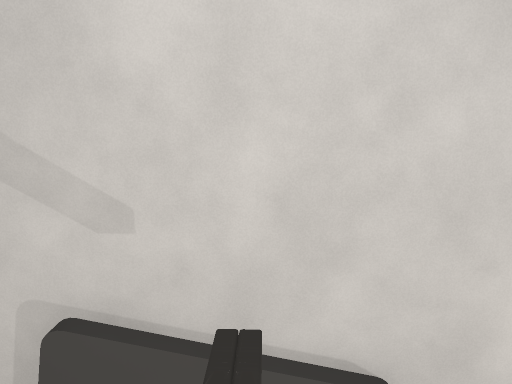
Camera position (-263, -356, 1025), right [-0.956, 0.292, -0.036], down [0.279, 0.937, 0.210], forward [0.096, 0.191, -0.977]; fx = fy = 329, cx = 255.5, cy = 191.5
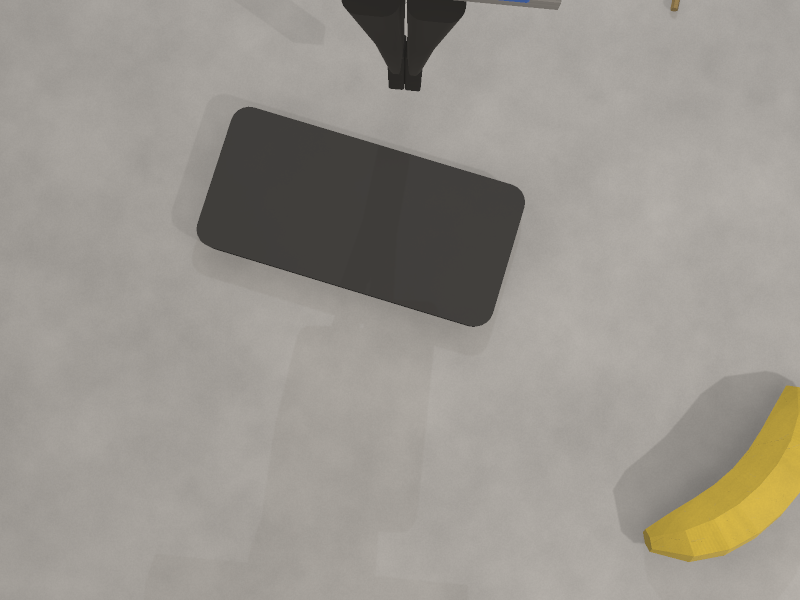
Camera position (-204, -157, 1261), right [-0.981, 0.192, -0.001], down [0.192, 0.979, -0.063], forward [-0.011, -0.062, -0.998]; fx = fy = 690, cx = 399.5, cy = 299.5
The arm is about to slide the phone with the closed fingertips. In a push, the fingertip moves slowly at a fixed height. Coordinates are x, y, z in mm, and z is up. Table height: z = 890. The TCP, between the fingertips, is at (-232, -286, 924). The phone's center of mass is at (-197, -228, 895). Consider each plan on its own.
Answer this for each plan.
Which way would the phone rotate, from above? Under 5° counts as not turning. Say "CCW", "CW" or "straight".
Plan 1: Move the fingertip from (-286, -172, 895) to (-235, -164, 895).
CW
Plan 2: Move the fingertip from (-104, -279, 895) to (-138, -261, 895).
straight
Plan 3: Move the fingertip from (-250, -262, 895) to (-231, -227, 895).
CW
